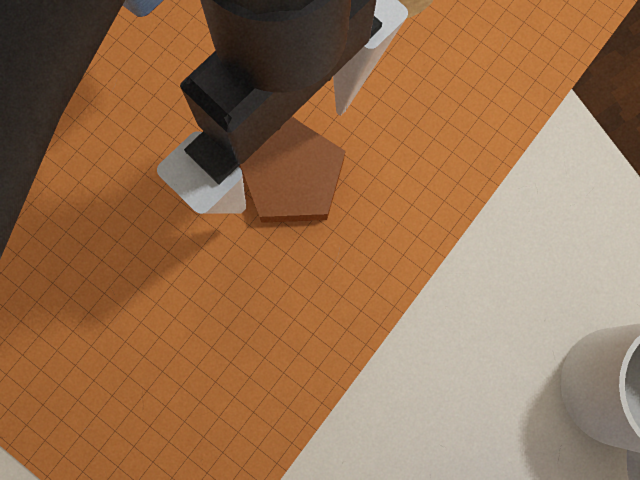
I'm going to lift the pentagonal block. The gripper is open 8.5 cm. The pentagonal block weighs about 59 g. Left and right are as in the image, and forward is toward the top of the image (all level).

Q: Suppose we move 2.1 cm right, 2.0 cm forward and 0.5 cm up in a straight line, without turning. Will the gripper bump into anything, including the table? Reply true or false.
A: false
